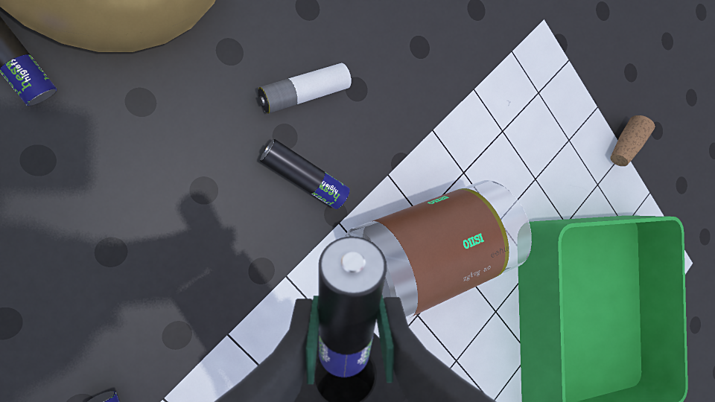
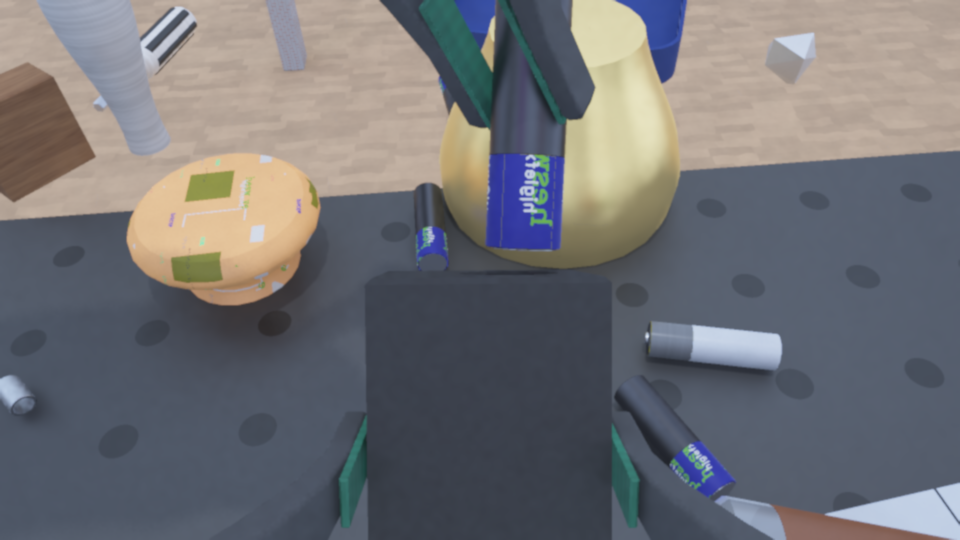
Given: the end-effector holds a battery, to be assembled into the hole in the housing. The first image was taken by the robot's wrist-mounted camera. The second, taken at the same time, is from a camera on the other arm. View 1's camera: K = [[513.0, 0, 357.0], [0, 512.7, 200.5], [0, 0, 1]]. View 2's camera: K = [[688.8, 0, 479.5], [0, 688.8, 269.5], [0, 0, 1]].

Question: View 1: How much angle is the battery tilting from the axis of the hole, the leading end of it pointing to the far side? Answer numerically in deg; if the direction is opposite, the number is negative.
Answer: 1
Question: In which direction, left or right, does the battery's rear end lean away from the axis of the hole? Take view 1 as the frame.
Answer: right
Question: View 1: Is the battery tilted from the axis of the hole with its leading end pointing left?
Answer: yes
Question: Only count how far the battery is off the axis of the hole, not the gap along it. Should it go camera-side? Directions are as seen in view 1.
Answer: Yes.
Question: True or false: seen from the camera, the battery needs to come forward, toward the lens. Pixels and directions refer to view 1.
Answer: True
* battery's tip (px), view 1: (344, 352)
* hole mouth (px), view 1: (344, 374)
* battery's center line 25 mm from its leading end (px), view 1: (347, 315)
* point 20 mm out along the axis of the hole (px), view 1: (341, 347)
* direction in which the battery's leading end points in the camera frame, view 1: [-0.06, 0.60, 0.80]
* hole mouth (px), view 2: (508, 273)
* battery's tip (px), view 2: (522, 248)
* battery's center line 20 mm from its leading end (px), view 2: (527, 142)
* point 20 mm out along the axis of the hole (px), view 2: (507, 164)
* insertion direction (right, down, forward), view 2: [0.01, 1.00, 0.04]
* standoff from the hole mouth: 4.6 mm
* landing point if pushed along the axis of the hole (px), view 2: (522, 272)
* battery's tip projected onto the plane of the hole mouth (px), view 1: (344, 358)
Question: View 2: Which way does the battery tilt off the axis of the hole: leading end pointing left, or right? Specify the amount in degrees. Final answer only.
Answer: left, 3°
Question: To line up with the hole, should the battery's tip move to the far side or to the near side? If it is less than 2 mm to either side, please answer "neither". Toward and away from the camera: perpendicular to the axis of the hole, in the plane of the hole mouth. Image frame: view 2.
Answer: near side
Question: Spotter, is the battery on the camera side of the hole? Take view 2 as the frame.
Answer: No
